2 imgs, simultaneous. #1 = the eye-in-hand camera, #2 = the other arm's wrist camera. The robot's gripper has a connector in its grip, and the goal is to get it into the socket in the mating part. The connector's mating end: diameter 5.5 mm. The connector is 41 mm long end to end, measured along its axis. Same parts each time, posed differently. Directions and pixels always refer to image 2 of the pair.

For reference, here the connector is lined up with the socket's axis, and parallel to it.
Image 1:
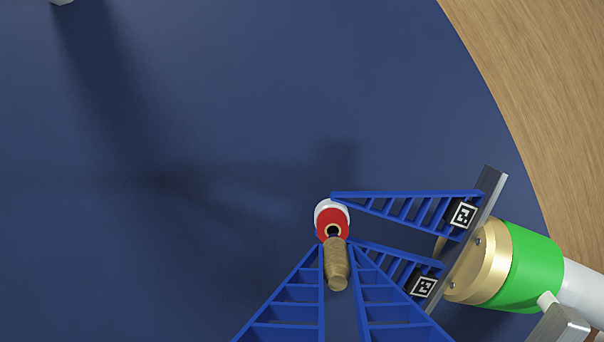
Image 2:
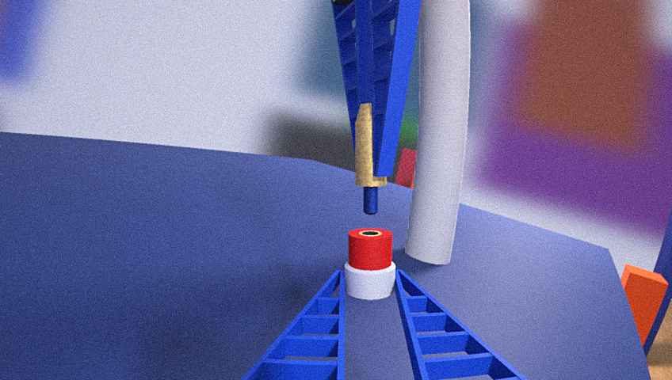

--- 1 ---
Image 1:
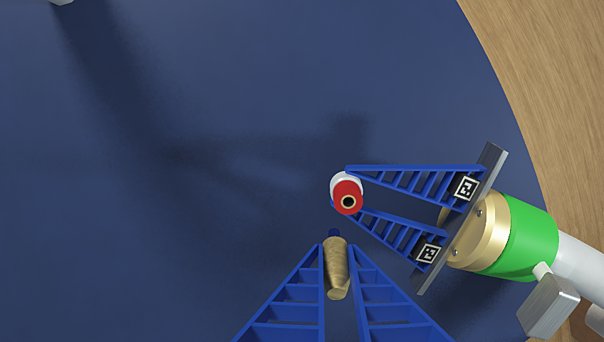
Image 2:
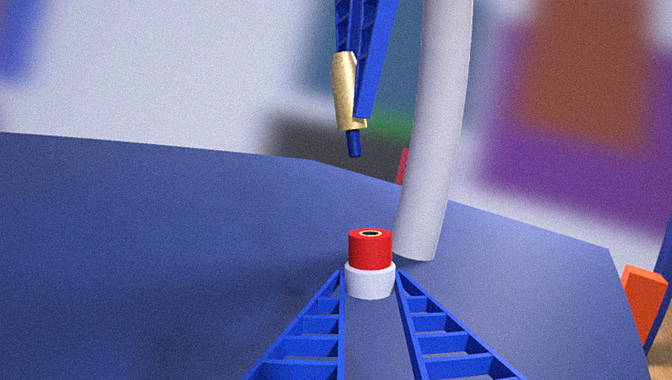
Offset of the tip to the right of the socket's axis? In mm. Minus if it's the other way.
-6
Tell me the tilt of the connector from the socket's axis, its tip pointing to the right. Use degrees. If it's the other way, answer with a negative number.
6
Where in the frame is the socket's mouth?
[370, 233]

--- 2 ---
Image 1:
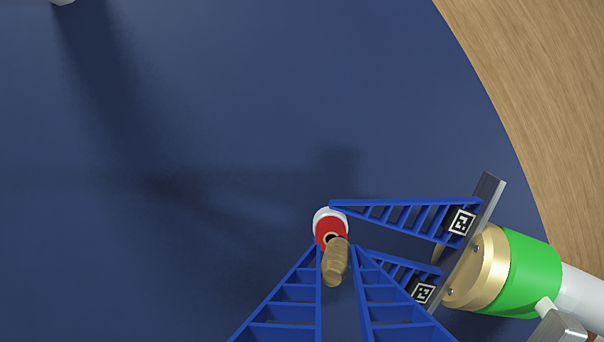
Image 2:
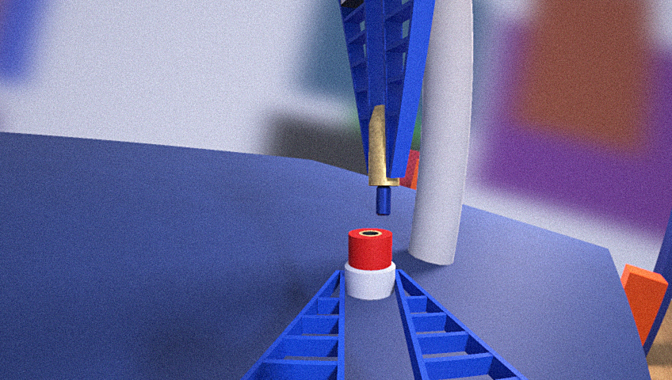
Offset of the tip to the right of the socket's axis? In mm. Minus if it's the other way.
5
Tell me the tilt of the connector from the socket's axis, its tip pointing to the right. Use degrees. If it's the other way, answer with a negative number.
0
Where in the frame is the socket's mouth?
[370, 233]

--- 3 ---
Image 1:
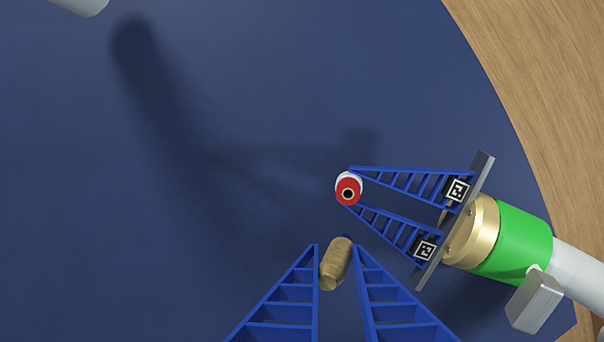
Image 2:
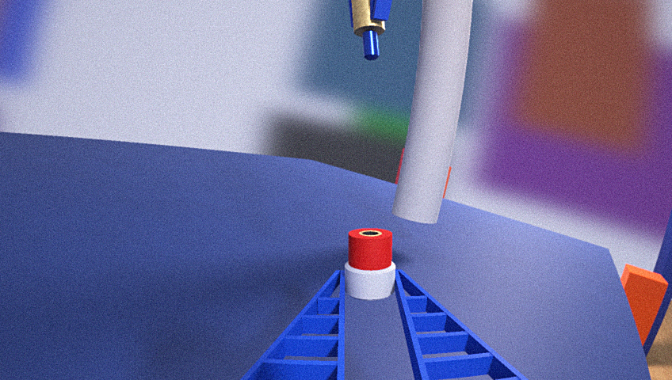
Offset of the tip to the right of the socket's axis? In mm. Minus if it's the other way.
0
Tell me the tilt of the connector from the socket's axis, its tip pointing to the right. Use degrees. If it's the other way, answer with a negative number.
4
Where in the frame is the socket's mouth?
[370, 233]

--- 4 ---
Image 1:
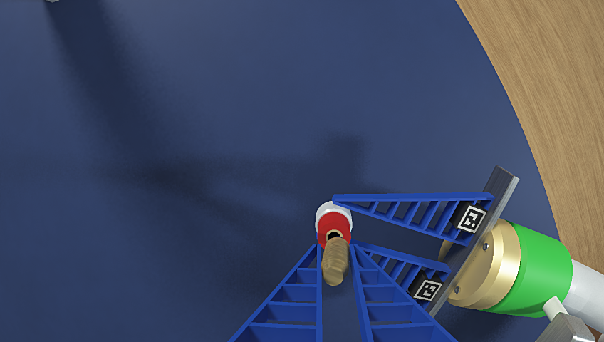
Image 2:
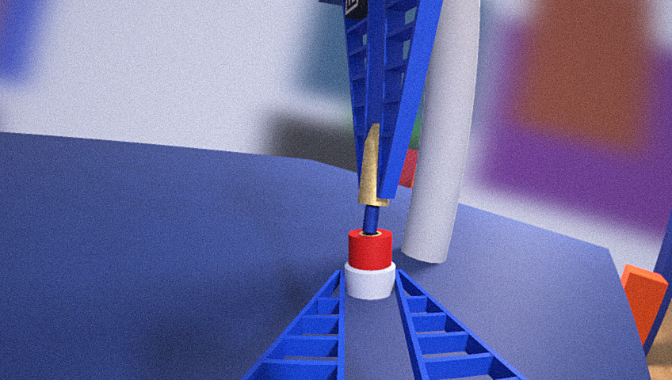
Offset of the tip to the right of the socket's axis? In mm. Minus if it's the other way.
0
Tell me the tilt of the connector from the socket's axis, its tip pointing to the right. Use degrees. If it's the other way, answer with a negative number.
-7
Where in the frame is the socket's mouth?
[370, 233]

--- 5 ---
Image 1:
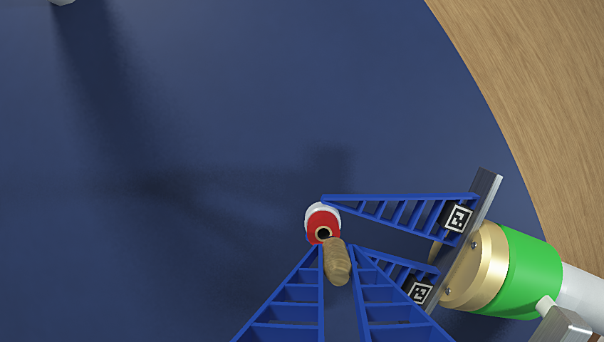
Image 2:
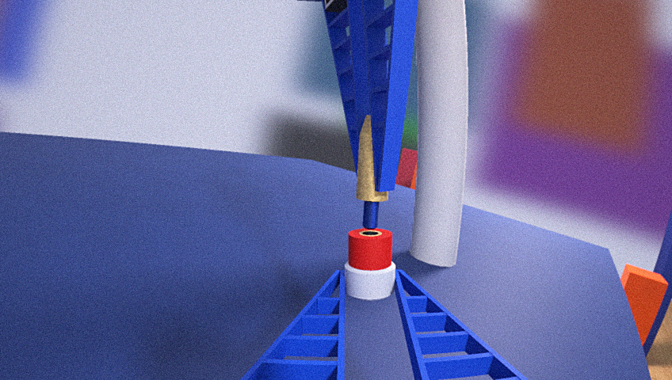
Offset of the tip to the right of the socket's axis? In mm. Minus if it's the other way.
0
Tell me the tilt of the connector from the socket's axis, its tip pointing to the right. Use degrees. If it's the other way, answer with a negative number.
-3
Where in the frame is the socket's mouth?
[370, 233]
